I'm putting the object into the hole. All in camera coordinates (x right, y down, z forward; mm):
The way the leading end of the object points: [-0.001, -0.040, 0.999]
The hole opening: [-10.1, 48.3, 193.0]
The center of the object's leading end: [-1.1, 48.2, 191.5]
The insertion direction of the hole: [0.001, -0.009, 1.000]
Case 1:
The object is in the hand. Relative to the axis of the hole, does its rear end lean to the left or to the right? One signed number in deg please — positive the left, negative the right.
-0.2

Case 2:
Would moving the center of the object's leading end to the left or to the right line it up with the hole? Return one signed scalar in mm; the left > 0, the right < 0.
9.0

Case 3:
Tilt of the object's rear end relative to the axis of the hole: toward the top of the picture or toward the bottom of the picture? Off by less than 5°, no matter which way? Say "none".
none
